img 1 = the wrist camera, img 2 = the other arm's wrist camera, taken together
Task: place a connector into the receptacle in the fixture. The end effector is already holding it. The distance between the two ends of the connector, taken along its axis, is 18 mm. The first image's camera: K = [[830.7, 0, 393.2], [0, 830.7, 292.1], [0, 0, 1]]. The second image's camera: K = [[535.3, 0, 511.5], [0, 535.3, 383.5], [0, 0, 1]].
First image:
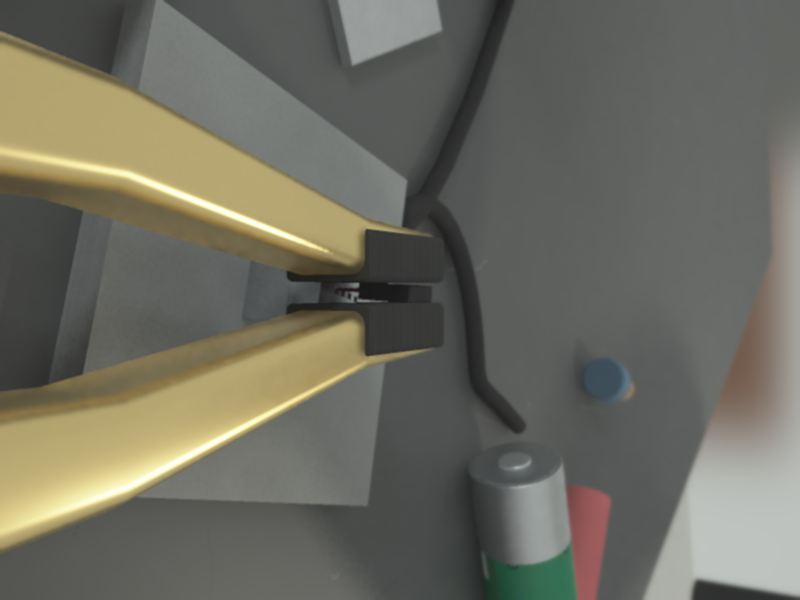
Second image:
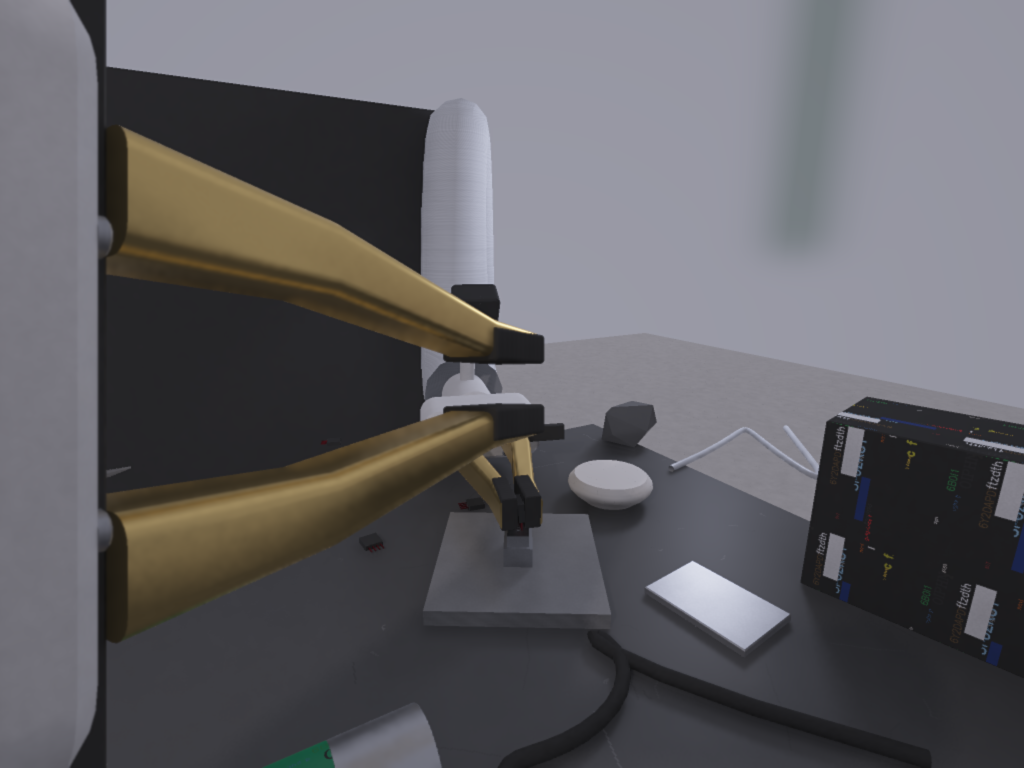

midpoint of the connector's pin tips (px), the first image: [347, 289]
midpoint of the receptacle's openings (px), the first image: [346, 294]
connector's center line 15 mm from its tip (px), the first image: [409, 293]
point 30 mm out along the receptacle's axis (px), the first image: [471, 295]
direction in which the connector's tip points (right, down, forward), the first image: [-0.89, -0.06, 0.45]
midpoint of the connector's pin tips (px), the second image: [520, 526]
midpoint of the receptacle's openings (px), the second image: [518, 527]
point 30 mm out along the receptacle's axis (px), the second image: [518, 478]
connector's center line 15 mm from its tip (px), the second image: [519, 503]
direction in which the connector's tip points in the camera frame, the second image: [0.04, 0.95, 0.32]
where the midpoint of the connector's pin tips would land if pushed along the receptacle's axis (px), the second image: [520, 527]
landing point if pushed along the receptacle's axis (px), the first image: [346, 289]
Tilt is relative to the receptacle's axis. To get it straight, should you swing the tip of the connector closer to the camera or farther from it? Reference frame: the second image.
closer
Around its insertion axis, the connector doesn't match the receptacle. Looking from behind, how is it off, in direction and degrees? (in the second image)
Counter-clockwise by 14°
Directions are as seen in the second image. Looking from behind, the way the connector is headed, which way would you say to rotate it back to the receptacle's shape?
Clockwise.
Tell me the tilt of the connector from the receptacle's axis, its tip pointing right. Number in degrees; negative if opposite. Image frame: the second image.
3
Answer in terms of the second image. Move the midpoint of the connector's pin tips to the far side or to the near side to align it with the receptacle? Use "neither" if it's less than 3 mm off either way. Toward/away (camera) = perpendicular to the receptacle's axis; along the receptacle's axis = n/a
neither
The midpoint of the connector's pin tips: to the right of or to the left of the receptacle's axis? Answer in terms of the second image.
right
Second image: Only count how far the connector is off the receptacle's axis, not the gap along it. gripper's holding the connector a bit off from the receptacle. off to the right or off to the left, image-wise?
to the right
